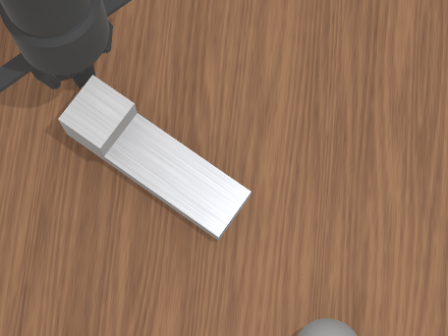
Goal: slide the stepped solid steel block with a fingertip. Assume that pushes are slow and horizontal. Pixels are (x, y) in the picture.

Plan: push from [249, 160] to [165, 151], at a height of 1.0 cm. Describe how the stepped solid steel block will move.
It slides, and turns clockwise by about 15° (seen from above).
